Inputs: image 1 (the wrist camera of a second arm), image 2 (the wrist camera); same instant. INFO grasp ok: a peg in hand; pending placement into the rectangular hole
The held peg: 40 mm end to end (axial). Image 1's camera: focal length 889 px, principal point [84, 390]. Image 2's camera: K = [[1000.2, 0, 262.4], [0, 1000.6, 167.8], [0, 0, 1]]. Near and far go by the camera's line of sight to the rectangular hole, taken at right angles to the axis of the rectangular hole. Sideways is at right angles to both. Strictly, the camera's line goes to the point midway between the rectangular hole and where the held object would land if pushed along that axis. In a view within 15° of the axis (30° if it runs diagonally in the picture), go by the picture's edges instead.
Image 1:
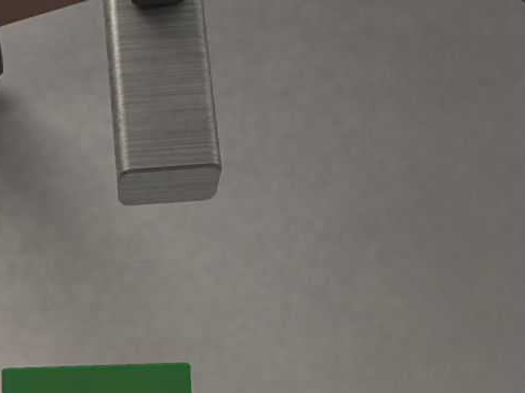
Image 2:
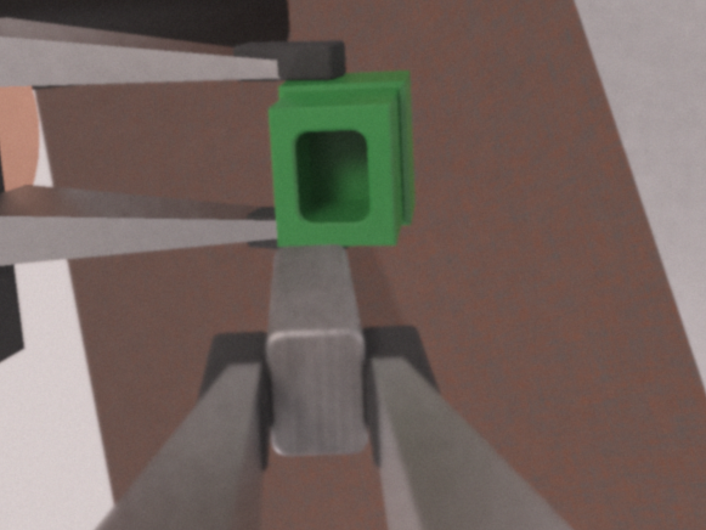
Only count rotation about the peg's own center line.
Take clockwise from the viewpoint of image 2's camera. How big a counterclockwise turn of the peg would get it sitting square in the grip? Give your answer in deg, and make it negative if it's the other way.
0.0
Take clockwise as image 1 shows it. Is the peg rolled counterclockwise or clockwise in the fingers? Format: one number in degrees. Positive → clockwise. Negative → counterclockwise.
0.0
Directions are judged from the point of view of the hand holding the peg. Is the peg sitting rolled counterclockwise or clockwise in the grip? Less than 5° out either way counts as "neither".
neither
